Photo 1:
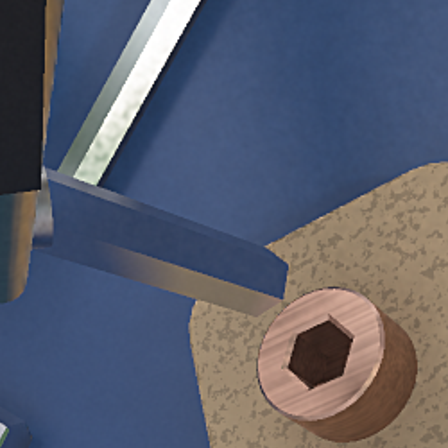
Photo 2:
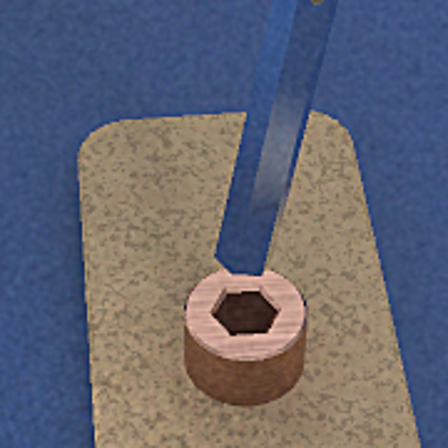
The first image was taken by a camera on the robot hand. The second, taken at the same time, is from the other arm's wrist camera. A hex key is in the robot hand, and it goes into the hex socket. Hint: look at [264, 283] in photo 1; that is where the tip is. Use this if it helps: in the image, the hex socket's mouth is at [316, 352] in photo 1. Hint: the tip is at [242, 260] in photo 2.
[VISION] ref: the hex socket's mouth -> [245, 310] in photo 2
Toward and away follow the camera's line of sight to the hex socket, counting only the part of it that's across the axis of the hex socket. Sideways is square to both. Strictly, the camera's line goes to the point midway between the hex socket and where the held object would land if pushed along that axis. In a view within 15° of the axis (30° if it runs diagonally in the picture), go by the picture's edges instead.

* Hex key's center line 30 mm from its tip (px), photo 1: [67, 218]
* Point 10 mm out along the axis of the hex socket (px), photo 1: [275, 323]
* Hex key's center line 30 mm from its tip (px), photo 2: [290, 62]
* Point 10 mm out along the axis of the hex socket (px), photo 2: [247, 258]
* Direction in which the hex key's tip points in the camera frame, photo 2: [-0.16, 0.78, 0.61]
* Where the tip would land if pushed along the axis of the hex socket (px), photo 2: [240, 329]
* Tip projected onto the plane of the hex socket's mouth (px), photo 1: [319, 325]
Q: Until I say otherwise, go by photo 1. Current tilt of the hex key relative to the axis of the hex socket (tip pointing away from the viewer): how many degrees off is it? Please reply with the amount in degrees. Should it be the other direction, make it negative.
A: -1
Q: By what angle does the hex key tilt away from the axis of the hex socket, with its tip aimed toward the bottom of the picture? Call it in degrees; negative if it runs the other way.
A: -11
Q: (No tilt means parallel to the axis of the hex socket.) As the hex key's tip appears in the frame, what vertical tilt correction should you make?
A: Tip tilted down
